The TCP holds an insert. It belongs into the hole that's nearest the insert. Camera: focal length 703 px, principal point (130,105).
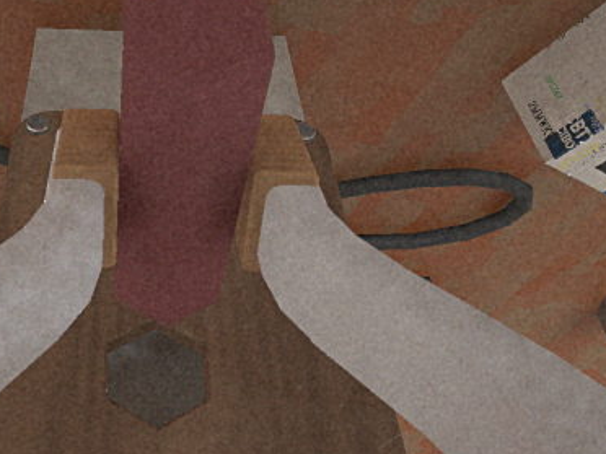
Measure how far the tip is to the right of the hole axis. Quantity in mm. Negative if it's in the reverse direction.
-0.5
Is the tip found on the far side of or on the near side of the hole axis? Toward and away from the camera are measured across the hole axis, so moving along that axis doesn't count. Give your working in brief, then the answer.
Tip at (165,275), hole at (156,368)
Gap along the axis ≈ 23.8 mm
Pushed straight in, it lands at (156,347)
Its miss has a component of 20.6 px to the far side
Scale that way ≈ 5.39 px/mm
Offset = 20.6 / 5.39 = 3.8 mm
=> Far side
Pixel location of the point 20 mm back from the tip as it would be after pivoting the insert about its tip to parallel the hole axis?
(175,196)
